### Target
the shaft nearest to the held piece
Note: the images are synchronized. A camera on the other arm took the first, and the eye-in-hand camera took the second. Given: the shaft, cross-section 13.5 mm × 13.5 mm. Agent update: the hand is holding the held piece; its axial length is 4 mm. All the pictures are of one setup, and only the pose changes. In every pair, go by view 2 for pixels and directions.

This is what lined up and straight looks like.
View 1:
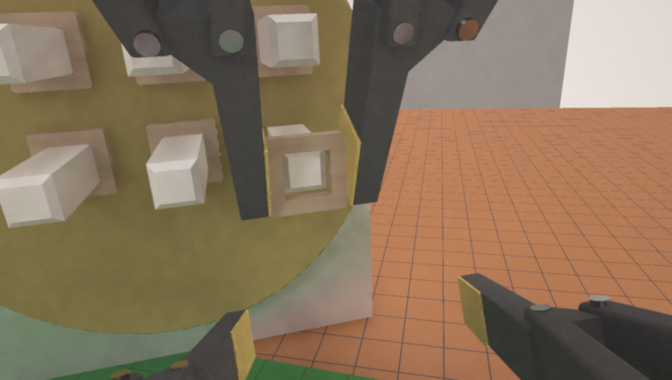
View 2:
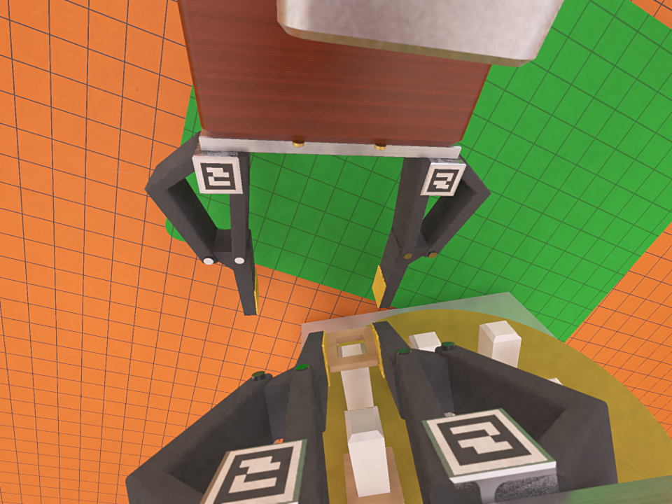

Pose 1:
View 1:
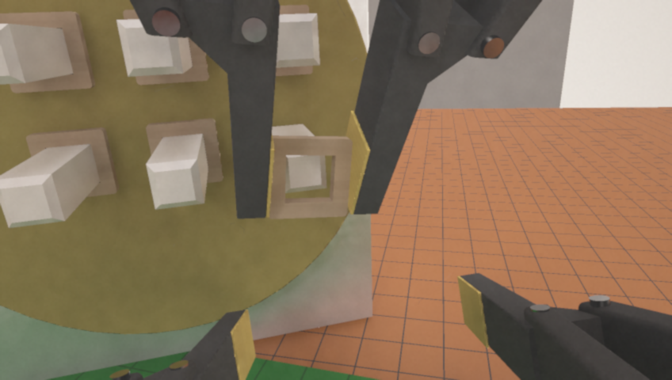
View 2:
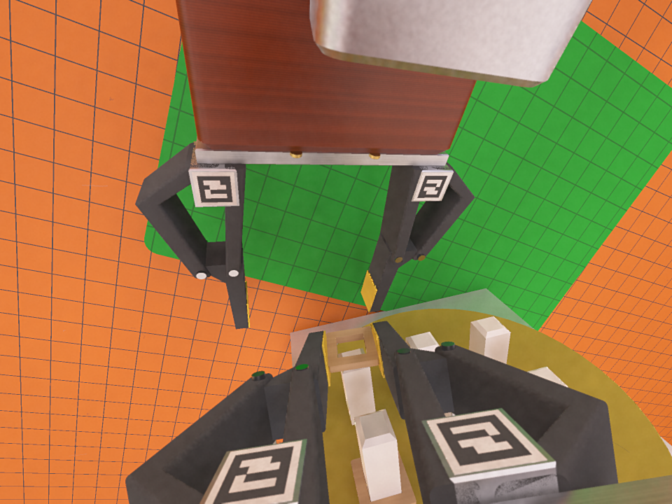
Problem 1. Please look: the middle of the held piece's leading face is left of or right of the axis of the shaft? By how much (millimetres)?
0.0 mm

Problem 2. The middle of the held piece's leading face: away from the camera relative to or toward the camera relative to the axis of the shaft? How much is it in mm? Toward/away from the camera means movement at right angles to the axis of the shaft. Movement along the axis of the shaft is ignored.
0.0 mm

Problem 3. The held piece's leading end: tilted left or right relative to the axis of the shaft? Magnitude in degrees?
0 deg

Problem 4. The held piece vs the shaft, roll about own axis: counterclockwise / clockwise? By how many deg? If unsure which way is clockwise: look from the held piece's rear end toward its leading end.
clockwise, 6 deg

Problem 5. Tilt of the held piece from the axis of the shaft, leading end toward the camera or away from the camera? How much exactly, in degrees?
0 deg
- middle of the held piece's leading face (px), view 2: (351, 351)

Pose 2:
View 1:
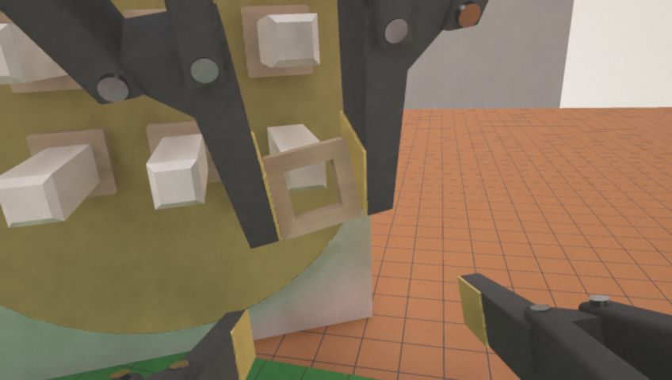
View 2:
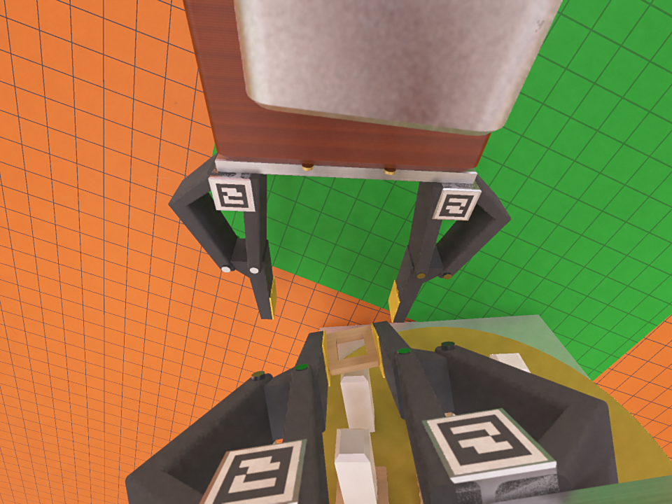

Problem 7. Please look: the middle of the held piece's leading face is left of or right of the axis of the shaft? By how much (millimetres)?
right, 0.4 mm

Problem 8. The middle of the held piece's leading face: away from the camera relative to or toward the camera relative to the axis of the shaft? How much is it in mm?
away, 1.6 mm

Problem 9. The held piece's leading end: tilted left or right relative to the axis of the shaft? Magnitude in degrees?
right, 3 deg

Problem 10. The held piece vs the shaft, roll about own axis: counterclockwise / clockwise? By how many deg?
counterclockwise, 8 deg

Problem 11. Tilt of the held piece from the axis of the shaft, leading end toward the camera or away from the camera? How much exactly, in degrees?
away, 4 deg
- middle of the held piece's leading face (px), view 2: (352, 352)

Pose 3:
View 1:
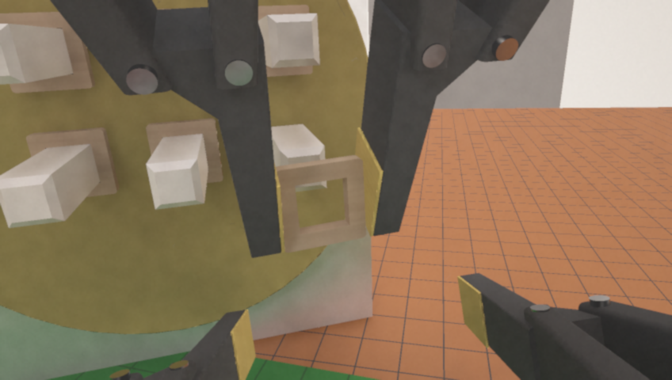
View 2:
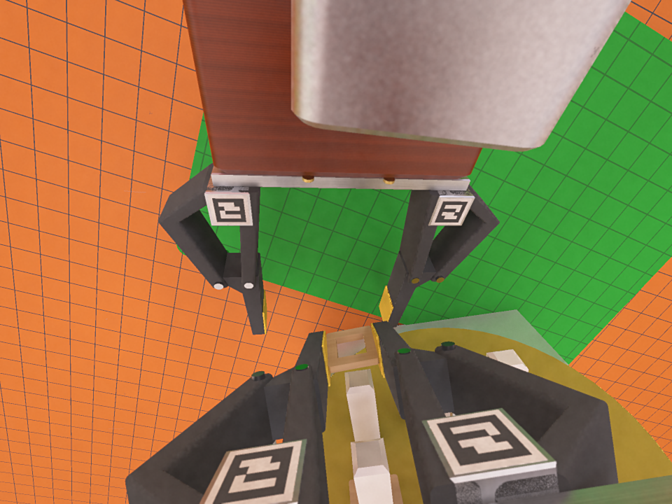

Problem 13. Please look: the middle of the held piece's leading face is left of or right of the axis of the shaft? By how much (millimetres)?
left, 1.1 mm

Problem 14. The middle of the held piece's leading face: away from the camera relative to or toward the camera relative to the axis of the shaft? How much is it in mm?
away, 4.7 mm

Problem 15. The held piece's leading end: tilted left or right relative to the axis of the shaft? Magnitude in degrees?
right, 2 deg

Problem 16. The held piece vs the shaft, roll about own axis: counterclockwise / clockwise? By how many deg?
counterclockwise, 1 deg

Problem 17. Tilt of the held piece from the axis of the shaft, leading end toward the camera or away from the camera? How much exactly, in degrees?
toward, 1 deg
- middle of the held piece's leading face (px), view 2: (351, 351)

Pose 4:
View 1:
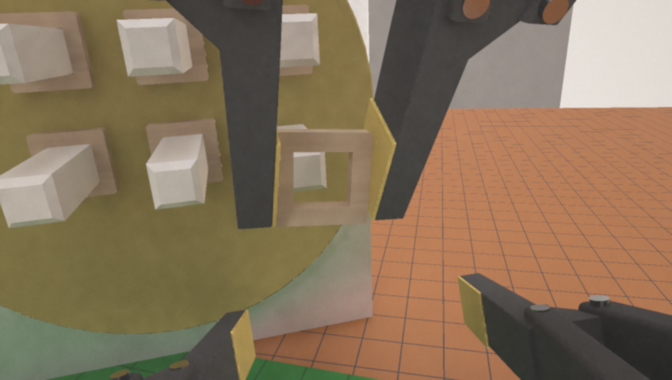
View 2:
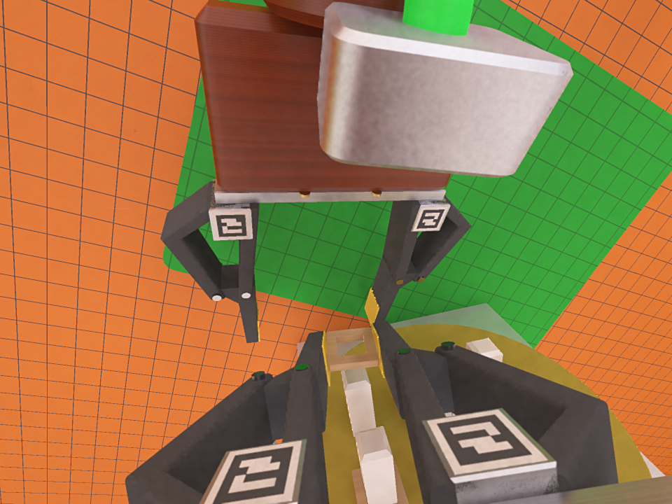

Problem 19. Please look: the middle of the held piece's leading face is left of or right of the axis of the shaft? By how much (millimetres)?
right, 0.2 mm

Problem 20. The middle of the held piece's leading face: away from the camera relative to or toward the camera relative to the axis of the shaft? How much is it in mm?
toward, 5.3 mm

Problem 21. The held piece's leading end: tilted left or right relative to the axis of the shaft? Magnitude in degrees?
left, 4 deg

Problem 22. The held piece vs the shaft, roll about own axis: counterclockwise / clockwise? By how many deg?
clockwise, 5 deg

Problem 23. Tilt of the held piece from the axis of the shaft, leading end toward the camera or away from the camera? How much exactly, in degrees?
toward, 1 deg
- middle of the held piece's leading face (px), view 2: (351, 351)
